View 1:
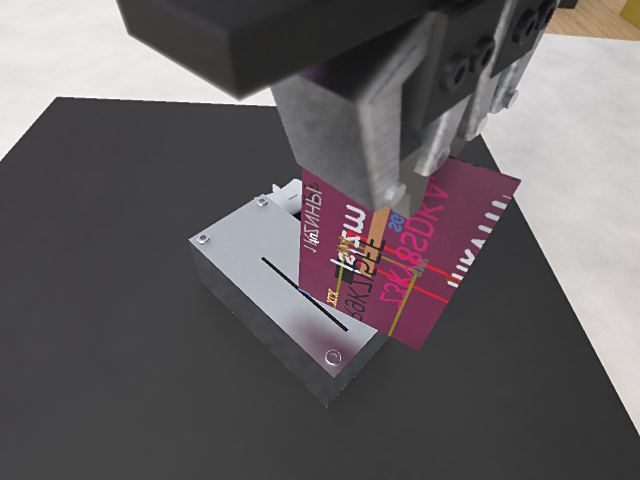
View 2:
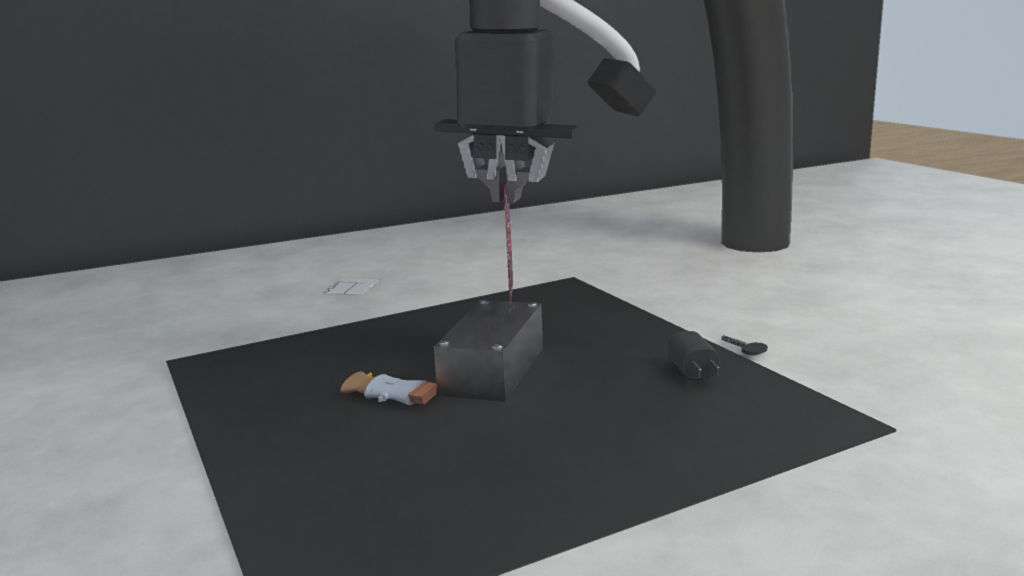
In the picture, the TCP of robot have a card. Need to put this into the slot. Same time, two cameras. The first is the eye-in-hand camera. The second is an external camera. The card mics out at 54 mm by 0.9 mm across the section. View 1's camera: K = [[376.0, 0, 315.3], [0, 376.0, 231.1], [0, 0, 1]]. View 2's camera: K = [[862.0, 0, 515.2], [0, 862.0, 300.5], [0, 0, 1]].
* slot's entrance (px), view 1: (301, 291)
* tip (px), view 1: (355, 318)
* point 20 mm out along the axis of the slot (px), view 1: (303, 265)
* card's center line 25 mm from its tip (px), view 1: (365, 284)
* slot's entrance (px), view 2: (503, 318)
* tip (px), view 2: (511, 292)
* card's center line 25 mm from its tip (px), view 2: (509, 261)
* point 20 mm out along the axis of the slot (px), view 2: (501, 292)
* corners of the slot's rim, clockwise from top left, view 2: (512, 306), (514, 306), (493, 331), (490, 331)
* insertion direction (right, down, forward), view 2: [0.05, 0.94, 0.32]
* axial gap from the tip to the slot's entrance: 10 mm
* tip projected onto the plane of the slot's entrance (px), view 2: (512, 305)
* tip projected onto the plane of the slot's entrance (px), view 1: (352, 329)
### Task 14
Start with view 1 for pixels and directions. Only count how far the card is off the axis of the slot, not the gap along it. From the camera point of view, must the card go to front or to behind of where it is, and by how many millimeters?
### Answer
To behind, 15 mm
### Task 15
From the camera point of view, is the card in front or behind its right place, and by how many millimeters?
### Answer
In front, 15 mm
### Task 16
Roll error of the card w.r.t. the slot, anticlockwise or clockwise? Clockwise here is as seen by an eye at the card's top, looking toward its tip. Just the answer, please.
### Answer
anticlockwise
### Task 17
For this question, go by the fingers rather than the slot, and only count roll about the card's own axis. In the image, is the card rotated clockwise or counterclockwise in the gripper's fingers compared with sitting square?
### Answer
counterclockwise
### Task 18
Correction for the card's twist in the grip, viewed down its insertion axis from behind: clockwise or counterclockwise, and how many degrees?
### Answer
Clockwise 16°
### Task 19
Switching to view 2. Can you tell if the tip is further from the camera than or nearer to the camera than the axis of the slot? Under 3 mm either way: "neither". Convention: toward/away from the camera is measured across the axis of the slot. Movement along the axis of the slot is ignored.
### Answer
further
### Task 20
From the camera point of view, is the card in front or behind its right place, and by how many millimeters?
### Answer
Behind, 28 mm
